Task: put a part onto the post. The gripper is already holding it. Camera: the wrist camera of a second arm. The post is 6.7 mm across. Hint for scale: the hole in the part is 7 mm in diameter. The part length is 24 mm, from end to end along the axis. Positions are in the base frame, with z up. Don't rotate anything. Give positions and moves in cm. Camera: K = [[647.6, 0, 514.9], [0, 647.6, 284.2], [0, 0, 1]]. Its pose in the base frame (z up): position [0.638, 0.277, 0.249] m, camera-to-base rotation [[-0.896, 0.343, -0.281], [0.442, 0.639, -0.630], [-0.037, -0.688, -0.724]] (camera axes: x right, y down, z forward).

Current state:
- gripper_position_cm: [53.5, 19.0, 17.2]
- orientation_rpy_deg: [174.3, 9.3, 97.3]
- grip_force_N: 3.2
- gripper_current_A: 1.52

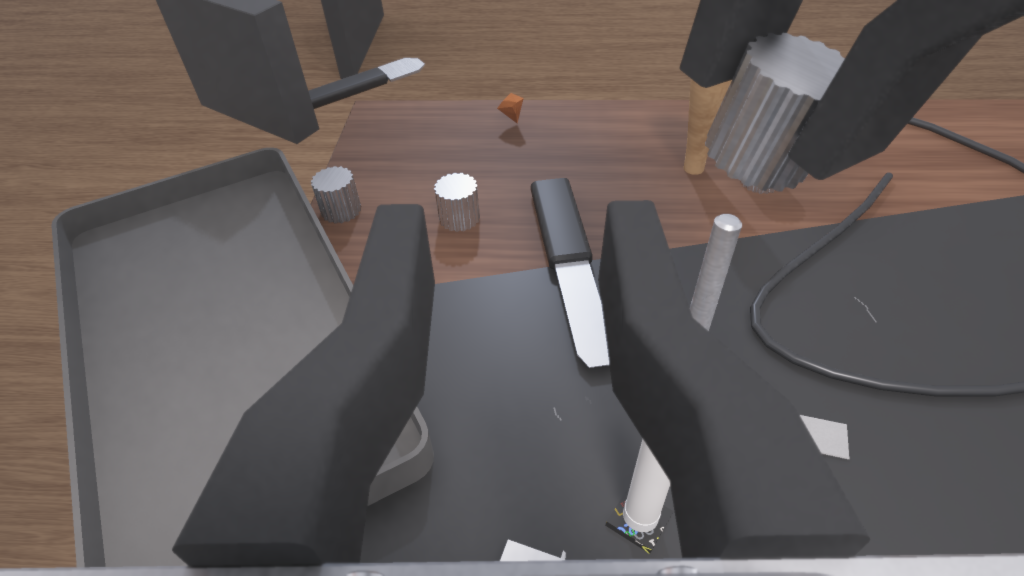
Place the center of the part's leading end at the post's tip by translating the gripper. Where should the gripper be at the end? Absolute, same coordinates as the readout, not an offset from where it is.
[54.0, 19.2, 15.6]
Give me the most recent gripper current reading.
1.52 A
